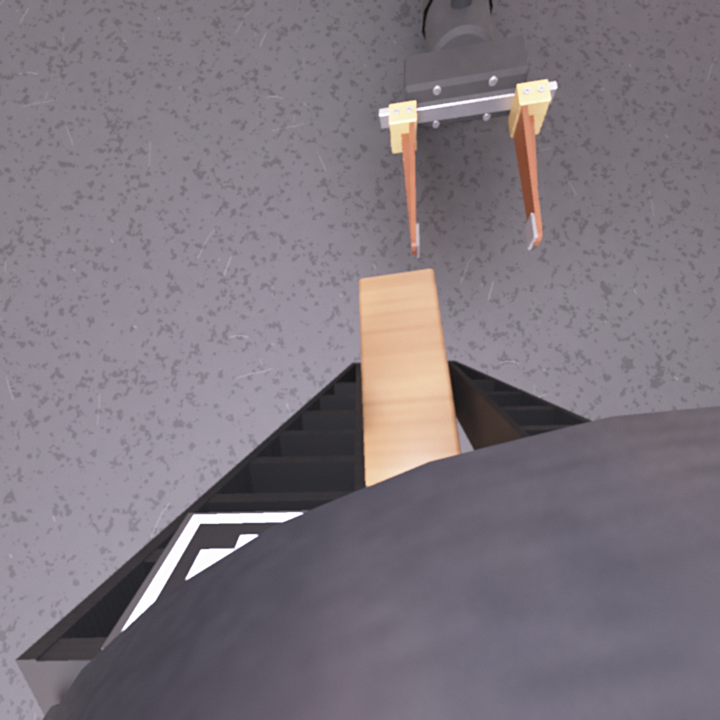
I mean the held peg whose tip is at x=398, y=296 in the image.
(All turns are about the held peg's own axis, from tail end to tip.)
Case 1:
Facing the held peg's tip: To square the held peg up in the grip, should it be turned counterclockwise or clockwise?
counterclockwise
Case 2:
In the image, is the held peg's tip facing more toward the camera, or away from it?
away
